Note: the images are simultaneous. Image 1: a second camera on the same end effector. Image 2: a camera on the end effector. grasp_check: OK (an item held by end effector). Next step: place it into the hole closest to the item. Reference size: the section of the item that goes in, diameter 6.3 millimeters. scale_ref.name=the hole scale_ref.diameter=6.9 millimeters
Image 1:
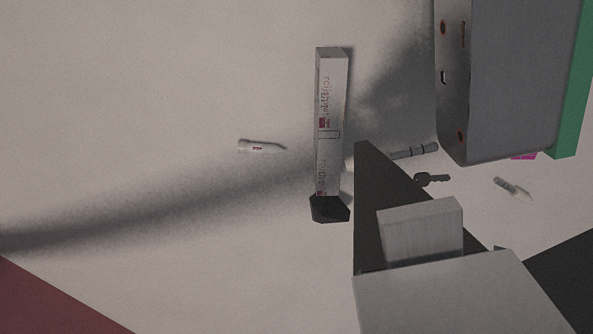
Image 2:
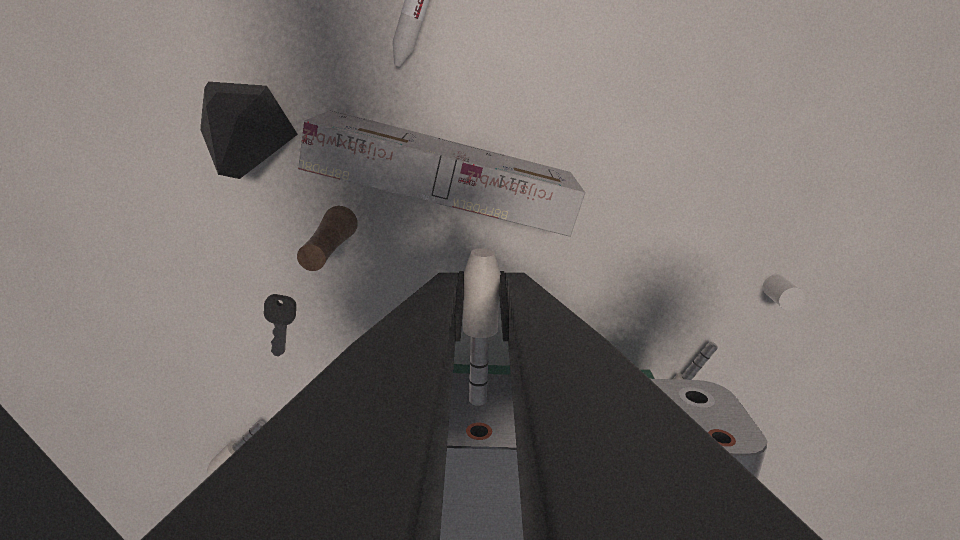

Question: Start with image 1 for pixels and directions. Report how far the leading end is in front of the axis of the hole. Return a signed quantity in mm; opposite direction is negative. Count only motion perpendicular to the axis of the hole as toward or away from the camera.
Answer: 3.2

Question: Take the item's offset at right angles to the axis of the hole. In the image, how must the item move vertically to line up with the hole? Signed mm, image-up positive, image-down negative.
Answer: +3.1 mm

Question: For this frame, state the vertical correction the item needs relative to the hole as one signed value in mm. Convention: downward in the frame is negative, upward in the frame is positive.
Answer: +3.1 mm
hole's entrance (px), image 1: [460, 136]
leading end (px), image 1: [437, 146]
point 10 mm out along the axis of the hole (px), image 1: [444, 139]
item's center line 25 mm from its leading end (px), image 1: [397, 154]
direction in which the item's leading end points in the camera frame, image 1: [0.97, -0.21, -0.08]
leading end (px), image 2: [477, 402]
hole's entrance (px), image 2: [479, 431]
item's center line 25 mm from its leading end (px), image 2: [479, 342]
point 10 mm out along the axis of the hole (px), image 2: [479, 409]
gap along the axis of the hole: 16.3 mm
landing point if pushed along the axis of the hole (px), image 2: [476, 438]
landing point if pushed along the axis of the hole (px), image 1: [463, 140]

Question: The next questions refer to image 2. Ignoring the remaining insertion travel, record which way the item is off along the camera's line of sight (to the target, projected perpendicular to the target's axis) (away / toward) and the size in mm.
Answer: Toward, 4.3 mm

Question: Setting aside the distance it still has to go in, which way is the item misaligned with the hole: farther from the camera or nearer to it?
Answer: Nearer
